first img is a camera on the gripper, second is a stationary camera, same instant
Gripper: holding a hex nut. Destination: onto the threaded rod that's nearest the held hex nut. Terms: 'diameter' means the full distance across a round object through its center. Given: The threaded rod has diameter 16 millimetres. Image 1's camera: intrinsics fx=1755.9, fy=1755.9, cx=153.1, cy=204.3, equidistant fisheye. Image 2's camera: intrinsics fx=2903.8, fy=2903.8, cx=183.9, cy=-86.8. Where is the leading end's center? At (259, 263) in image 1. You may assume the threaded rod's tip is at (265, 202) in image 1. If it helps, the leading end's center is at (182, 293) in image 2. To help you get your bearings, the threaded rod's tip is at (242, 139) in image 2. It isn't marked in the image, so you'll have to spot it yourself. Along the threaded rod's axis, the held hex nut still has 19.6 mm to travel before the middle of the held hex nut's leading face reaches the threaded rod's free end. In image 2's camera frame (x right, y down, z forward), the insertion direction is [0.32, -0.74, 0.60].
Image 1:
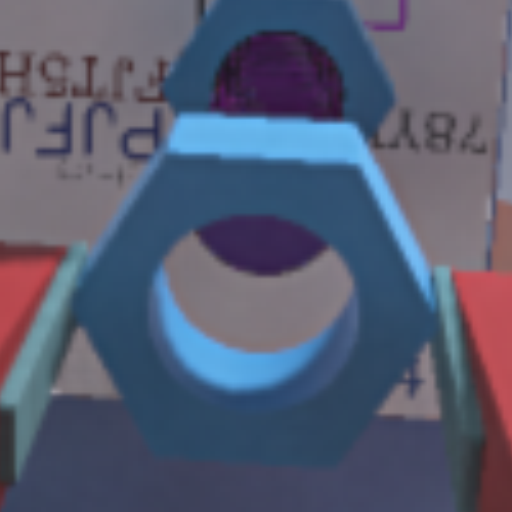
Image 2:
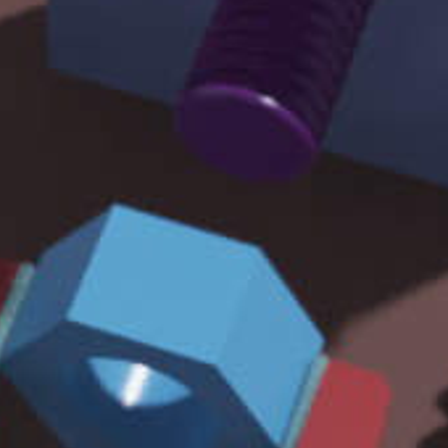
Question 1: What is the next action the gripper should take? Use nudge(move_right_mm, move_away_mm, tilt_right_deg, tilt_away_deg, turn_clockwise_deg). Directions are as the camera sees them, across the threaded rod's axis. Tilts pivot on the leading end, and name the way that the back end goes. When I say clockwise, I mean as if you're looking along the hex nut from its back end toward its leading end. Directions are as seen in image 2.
nudge(-0.1, 0.0, 0, 0, 0)
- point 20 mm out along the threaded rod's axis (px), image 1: (258, 264)
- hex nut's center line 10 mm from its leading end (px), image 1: (255, 300)
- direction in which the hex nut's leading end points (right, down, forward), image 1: [0.09, -0.27, 0.96]
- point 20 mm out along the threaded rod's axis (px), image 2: (180, 296)
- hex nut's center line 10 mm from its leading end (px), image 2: (150, 377)
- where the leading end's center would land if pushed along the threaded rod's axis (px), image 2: (243, 139)
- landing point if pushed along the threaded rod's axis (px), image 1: (266, 202)
